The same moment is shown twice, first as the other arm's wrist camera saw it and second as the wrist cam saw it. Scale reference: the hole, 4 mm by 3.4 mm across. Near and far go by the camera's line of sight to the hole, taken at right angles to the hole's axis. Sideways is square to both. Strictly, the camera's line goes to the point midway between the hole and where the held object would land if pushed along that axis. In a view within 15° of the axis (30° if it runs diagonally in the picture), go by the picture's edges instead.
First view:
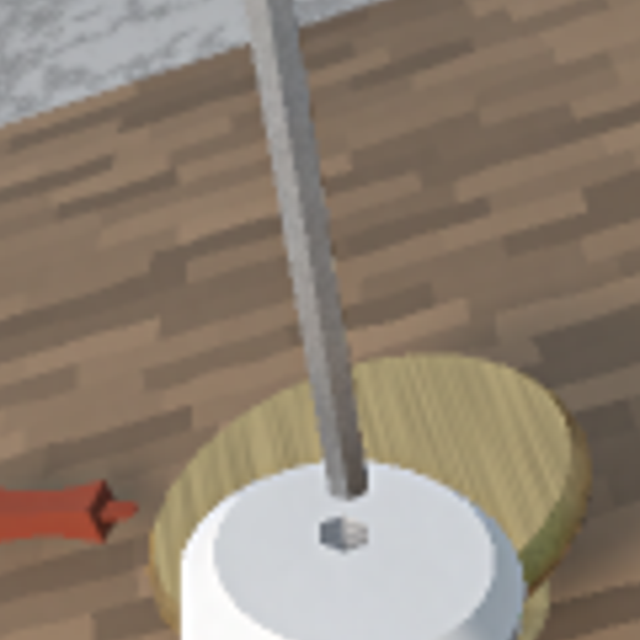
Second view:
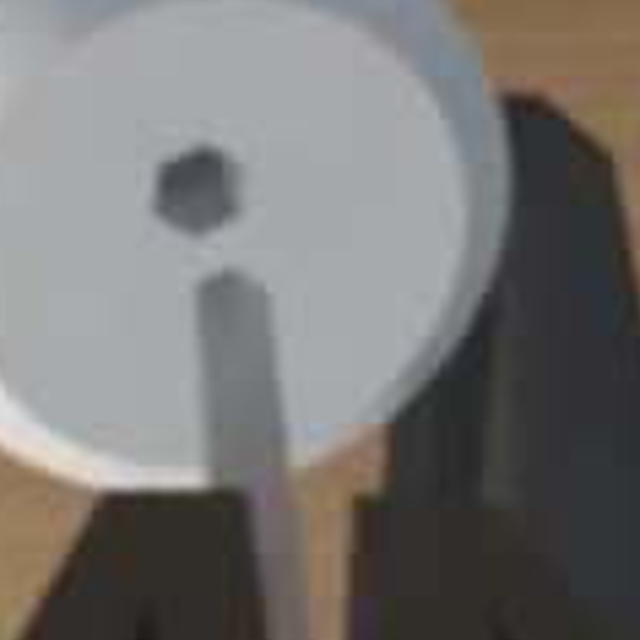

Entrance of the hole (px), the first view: (343, 533)
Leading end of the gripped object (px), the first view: (349, 489)
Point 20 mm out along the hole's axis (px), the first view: (356, 298)
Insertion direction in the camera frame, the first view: [-0.01, 0.69, 0.72]
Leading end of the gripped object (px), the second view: (230, 303)
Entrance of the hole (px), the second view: (199, 191)
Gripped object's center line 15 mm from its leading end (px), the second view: (246, 473)
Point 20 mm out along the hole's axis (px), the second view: (318, 452)
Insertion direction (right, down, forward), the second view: [-0.17, -0.32, 0.93]
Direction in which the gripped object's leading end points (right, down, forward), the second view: [0.00, -0.23, 0.97]
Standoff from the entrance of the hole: 5.7 mm
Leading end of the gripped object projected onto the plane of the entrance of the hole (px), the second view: (199, 235)
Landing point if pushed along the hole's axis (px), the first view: (346, 551)
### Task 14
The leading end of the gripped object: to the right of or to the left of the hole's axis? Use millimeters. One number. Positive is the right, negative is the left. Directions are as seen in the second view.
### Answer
-0.7
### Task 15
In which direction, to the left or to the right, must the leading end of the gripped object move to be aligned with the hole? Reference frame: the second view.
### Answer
Right
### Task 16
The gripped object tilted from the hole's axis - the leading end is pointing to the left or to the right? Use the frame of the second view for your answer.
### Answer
Right
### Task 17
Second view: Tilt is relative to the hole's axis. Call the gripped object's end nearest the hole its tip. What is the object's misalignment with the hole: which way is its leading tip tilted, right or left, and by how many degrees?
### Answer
Right, 7 degrees
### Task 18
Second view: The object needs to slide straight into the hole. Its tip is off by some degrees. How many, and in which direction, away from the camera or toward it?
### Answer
9 degrees, away from the camera.
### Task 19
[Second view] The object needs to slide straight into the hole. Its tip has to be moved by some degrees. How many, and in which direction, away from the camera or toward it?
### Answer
9 degrees, toward the camera.
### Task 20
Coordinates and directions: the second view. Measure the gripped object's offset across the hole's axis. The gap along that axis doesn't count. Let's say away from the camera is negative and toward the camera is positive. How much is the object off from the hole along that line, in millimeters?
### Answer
-1.7 mm
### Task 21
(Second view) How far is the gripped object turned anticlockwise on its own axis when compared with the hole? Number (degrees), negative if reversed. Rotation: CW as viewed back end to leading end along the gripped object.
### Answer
+1
